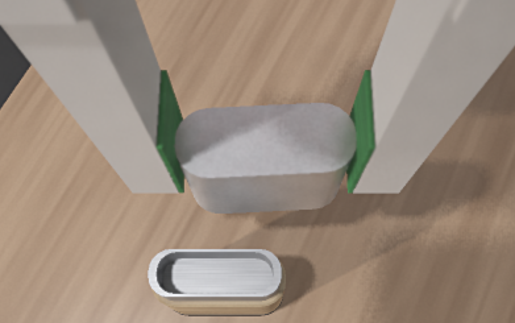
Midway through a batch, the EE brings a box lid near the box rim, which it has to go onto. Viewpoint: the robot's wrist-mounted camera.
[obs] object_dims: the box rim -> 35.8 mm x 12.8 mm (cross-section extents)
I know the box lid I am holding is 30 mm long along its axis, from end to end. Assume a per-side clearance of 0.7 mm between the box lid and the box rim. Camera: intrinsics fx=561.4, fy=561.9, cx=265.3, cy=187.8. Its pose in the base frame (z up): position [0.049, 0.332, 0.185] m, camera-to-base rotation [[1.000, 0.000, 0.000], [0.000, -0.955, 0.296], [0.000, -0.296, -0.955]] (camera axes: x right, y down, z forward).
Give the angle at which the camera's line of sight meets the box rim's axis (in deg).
10°
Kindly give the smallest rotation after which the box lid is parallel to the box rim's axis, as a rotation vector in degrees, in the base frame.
[0, 0, 0]
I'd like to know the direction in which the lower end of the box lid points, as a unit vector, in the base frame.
[0.00, 0.00, -1.00]
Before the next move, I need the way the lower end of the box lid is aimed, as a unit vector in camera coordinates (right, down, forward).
[0.00, 0.30, 0.96]
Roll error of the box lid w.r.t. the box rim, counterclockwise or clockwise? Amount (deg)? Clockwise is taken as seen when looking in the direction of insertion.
counterclockwise, 3°
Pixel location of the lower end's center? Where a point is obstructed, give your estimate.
[265, 182]
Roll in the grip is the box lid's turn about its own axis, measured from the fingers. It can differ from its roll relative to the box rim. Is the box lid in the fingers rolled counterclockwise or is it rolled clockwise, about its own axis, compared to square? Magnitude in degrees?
counterclockwise, 3°
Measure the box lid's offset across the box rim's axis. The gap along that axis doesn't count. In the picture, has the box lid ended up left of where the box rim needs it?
No
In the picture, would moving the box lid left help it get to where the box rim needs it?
Yes
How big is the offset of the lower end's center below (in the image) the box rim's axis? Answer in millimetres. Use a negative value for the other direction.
-22.7
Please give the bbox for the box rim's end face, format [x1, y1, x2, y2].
[148, 249, 281, 296]
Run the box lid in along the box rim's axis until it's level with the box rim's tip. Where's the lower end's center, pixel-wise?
[265, 191]
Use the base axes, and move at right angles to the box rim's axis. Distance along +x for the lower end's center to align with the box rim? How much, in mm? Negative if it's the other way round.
-13.7
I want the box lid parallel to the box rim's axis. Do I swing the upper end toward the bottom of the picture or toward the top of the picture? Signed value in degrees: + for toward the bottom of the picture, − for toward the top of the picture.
0
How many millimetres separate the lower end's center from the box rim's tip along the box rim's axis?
Can't tell exactly from nearly end-on: roughly 5 to 21 mm. A look from the side would help.
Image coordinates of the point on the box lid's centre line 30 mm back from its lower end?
[265, 139]
